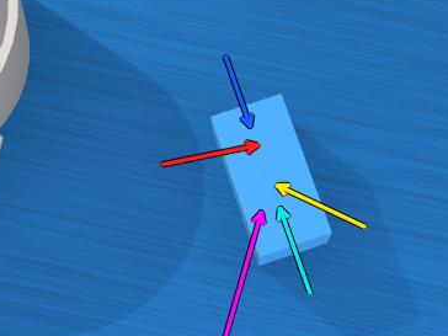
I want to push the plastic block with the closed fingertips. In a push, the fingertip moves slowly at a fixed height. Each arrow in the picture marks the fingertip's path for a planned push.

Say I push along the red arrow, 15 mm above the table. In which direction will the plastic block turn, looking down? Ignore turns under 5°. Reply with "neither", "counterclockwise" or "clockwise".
clockwise
